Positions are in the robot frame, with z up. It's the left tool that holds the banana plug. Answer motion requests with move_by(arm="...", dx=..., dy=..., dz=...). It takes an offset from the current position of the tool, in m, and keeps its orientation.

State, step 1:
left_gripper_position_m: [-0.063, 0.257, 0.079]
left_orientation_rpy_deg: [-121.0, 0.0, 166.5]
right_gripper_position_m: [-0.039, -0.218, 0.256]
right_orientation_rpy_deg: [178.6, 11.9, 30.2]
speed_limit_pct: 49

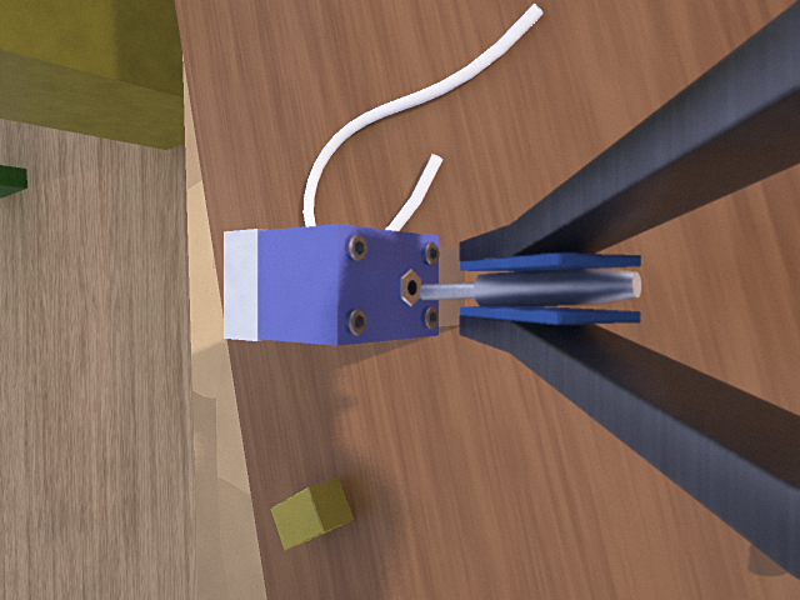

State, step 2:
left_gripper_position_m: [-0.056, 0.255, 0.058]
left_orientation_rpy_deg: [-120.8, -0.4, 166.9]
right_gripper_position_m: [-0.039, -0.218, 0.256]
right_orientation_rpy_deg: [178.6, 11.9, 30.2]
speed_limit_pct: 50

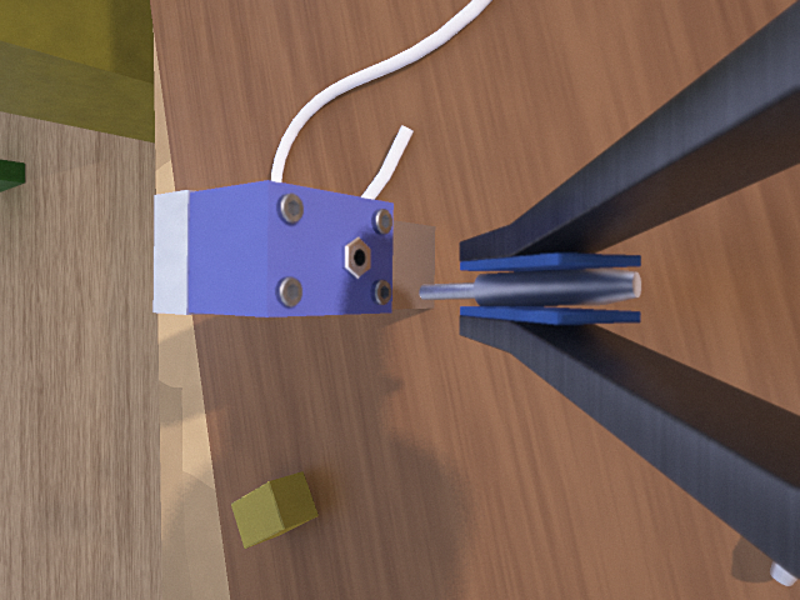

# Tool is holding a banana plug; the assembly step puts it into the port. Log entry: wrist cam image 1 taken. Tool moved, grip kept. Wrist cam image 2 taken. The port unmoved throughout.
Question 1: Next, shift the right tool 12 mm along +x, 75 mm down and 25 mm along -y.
move_by(arm="right", dx=0.012, dy=-0.025, dz=-0.075)
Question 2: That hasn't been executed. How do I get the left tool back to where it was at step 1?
move_by(arm="left", dx=-0.007, dy=0.002, dz=0.021)
